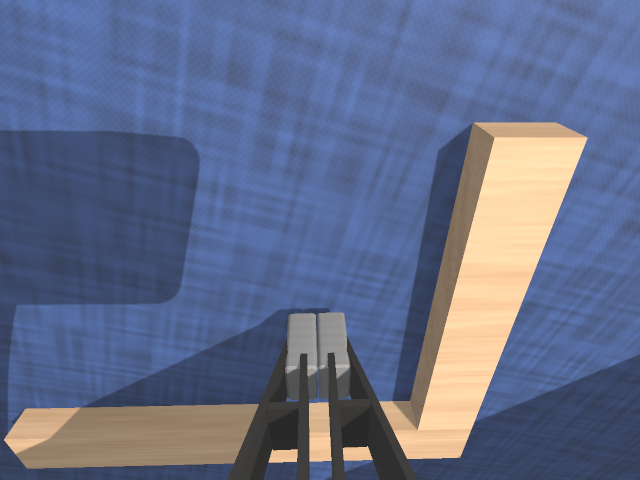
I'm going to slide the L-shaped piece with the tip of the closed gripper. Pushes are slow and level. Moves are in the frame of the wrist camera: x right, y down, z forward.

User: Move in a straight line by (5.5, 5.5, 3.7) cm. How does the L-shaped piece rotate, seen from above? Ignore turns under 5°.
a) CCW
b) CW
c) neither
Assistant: b
